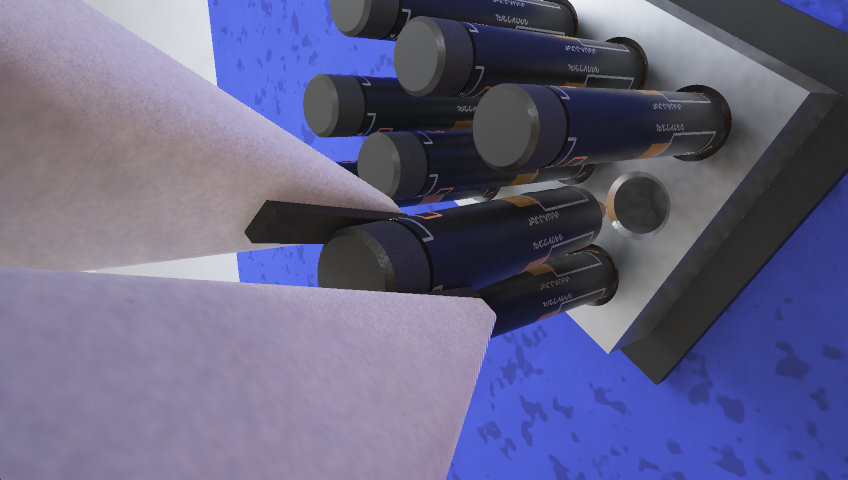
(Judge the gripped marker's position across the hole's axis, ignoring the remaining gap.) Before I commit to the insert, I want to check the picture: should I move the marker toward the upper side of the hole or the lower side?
Move it toward the lower side in the picture.

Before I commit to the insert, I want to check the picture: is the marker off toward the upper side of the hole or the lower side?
It's off toward the upper side in the picture.

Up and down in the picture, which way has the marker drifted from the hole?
Up

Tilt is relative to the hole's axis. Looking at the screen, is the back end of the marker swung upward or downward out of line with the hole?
downward

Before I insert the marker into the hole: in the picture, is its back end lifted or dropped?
Dropped

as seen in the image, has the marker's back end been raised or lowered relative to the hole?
it's been lowered.

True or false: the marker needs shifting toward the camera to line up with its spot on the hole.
True

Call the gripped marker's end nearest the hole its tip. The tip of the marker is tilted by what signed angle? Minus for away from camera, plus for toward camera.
-10°
